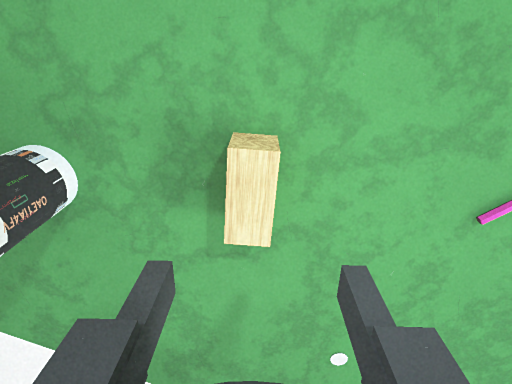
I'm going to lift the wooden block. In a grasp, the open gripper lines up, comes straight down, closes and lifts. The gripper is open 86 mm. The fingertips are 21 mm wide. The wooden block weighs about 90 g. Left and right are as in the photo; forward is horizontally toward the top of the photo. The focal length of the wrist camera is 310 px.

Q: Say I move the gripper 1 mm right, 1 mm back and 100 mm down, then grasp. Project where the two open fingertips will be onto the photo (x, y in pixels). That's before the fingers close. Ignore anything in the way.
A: (207, 198) and (312, 200)

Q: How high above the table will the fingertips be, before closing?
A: 34 mm

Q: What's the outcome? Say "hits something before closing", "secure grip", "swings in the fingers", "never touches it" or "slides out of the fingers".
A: secure grip

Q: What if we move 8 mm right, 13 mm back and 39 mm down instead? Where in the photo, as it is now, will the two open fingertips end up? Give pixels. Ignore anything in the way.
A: (204, 254) and (336, 258)

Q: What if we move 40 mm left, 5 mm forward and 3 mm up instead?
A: (93, 272) and (262, 276)

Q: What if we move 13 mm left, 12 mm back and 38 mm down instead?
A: (170, 253) and (302, 256)

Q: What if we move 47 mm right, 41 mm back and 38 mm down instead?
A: (263, 289) and (389, 292)

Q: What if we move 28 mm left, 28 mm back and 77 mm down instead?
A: (167, 240) and (277, 243)

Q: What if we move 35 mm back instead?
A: (180, 326) and (332, 330)

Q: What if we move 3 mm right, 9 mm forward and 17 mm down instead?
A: (185, 243) and (339, 247)

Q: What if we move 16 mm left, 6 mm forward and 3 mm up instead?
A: (140, 270) and (310, 275)
